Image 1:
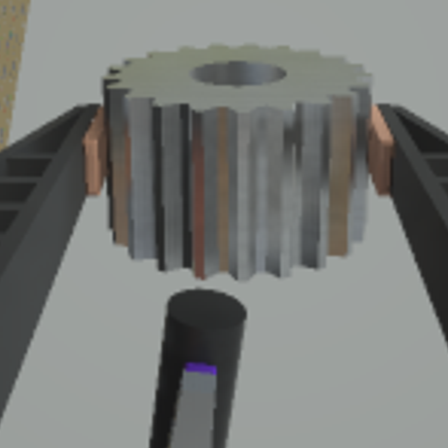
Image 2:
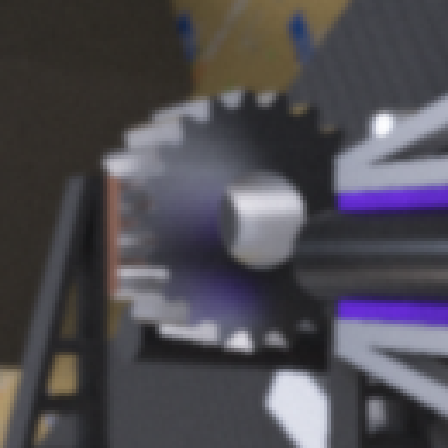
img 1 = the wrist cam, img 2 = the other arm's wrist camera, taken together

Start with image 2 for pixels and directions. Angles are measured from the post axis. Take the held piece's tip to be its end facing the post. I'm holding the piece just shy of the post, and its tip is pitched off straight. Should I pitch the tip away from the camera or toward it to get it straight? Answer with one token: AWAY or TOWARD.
AWAY
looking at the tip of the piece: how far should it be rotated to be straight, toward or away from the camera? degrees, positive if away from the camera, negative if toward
+8°
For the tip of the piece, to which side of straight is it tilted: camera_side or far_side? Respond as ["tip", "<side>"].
["tip", "camera_side"]
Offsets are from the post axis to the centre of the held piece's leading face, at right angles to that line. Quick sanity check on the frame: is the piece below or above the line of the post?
Above
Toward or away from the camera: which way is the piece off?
Toward the camera
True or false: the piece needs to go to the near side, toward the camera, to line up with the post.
False
